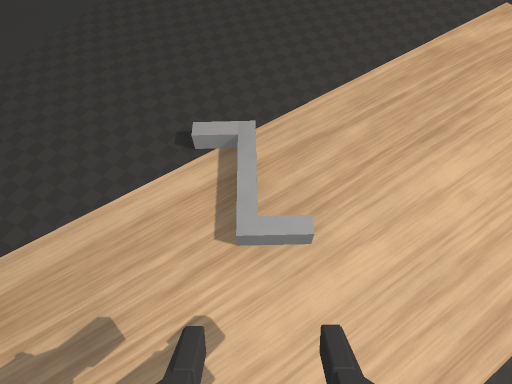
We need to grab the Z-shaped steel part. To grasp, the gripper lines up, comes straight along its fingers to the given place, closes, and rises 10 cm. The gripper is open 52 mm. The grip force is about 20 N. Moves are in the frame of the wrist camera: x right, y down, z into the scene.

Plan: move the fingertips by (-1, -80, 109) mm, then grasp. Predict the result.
It's held firmly, and lifts cleanly.
